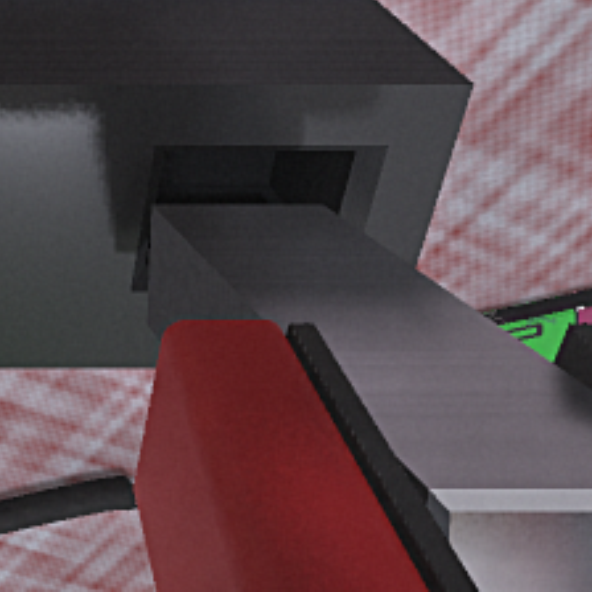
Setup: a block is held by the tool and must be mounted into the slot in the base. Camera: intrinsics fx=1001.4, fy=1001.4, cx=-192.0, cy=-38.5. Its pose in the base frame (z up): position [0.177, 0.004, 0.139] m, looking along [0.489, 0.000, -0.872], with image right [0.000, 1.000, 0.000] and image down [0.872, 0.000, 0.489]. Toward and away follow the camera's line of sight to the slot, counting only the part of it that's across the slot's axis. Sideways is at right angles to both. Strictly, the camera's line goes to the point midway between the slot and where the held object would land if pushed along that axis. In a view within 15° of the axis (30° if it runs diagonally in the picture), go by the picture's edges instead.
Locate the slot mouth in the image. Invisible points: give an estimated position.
x=254, y=221

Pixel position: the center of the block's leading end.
x=230, y=261

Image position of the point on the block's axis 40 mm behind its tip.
x=482, y=505

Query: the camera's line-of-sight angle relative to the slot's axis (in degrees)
44°

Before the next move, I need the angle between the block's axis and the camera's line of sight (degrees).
32°

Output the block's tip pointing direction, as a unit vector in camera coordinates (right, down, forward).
[-0.01, -0.11, 0.99]

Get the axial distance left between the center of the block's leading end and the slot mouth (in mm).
4.9 mm

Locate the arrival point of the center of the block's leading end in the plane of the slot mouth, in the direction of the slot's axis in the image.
x=213, y=231

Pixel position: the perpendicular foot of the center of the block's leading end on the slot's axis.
x=273, y=251

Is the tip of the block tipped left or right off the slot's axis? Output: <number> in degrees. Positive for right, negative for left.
-10

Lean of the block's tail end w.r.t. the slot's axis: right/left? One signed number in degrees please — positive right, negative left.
+10

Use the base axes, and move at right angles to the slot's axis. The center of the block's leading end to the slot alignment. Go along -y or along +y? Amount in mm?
+y, 4.3 mm

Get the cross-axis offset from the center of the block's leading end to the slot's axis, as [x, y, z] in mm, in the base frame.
[-1.3, 4.3, -0.1]

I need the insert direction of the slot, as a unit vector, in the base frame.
[0.09, 0.00, -1.00]

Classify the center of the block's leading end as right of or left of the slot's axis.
Left

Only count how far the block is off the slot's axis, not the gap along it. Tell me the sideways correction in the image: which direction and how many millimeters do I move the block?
Right, 4.3 mm

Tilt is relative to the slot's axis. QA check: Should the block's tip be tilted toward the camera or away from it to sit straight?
The tip should be tilted 15° toward the camera.

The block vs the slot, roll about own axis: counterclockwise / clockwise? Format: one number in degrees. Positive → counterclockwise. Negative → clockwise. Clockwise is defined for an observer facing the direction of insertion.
0
